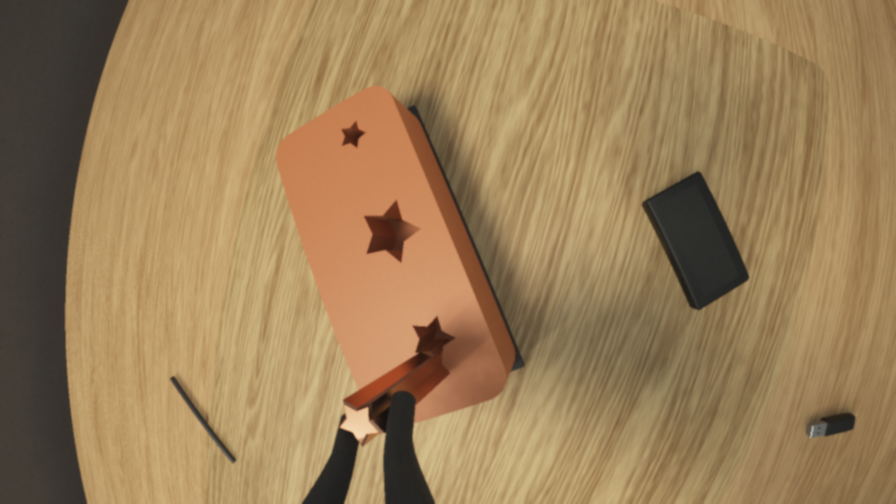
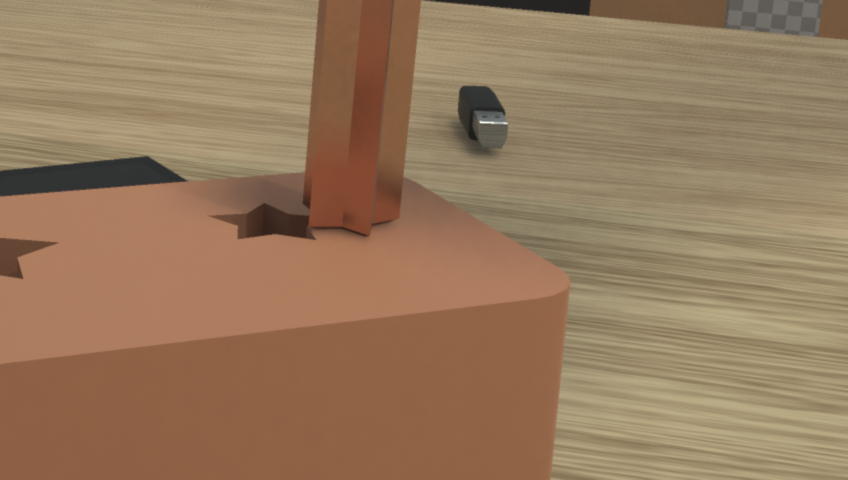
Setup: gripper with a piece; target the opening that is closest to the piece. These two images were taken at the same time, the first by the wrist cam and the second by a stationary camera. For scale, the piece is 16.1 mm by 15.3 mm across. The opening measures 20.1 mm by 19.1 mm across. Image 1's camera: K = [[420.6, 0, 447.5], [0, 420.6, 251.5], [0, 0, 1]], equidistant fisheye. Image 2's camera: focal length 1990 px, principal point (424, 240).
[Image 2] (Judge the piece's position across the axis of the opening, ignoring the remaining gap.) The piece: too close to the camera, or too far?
Too far

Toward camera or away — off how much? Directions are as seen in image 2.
1.3 mm away from the camera.

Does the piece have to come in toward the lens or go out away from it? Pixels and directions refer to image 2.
in

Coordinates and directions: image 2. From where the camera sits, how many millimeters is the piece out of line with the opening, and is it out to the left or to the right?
12.2 mm, to the right

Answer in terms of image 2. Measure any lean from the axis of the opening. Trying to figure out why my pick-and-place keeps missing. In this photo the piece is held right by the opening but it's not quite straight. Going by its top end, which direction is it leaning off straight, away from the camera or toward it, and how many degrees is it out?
Toward the camera, 3.8°

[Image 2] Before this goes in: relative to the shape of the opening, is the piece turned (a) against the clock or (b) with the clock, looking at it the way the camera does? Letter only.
b
